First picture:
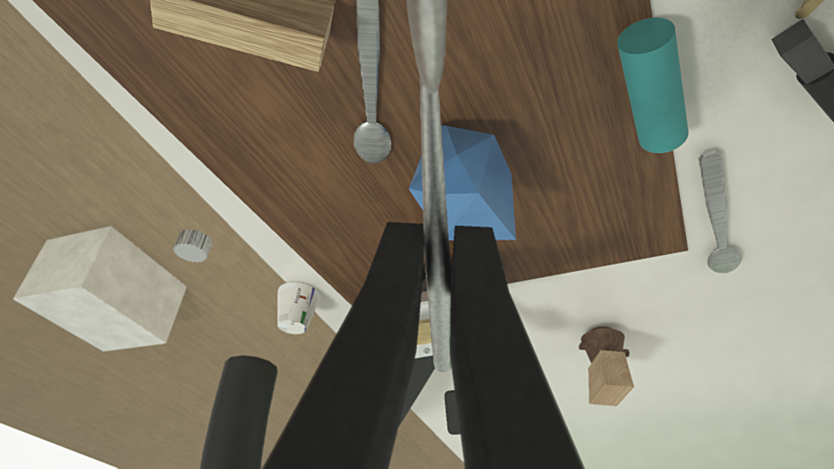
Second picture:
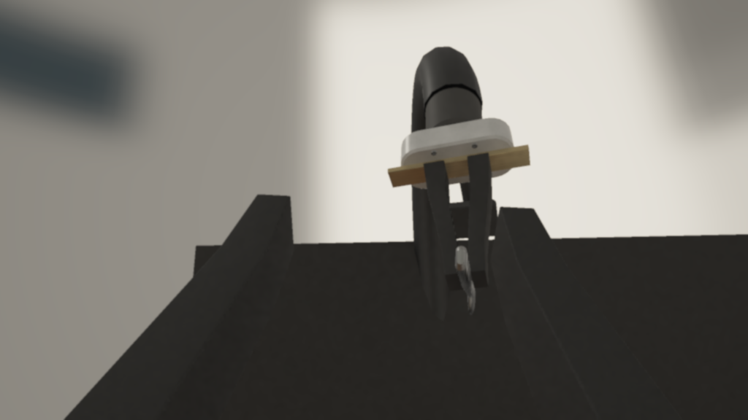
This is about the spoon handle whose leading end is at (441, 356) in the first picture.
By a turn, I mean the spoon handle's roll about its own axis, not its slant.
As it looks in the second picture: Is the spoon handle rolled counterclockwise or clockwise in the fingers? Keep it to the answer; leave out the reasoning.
clockwise
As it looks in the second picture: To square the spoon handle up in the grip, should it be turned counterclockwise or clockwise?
counterclockwise
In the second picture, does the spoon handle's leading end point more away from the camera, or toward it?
toward
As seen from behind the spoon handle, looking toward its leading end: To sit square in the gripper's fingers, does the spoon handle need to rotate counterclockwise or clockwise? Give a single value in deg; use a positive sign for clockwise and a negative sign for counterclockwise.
8.9
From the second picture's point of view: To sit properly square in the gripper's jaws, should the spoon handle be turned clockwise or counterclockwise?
counterclockwise
